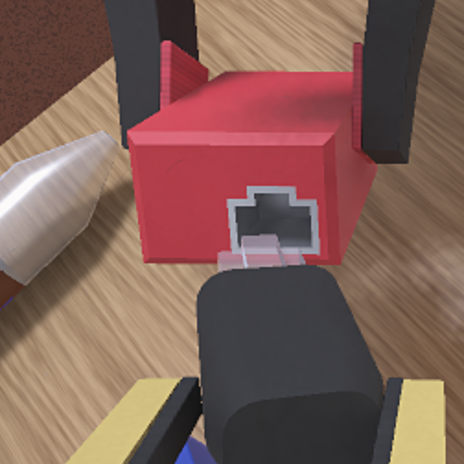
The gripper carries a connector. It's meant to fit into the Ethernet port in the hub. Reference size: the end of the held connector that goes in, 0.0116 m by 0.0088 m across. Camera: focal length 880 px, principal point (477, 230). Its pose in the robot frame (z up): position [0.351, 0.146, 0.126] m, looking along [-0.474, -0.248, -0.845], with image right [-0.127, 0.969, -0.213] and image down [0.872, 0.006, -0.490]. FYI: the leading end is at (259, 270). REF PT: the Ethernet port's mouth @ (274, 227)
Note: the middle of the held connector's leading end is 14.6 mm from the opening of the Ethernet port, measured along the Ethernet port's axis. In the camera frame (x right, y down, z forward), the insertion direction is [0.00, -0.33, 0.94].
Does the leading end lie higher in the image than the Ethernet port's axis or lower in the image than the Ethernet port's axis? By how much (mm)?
2 mm lower
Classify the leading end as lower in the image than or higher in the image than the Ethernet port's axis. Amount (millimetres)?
2 mm lower
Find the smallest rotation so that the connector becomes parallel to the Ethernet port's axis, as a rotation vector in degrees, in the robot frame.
[12, -1, -14]
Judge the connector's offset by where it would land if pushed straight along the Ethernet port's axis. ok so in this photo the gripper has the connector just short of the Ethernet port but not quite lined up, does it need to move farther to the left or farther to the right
farther to the left
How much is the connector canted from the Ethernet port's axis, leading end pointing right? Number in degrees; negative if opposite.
-18.1
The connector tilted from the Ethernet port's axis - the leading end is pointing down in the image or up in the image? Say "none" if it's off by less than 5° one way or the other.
none
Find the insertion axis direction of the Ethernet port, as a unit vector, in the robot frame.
[-0.74, -0.24, -0.63]
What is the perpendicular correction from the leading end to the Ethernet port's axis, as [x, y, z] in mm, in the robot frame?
[-1.0, -0.7, 1.4]
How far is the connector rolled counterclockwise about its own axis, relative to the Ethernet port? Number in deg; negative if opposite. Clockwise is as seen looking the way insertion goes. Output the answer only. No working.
-2.5
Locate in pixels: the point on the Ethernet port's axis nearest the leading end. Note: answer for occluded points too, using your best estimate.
(252, 259)
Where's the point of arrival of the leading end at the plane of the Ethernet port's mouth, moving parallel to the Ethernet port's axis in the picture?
(280, 236)
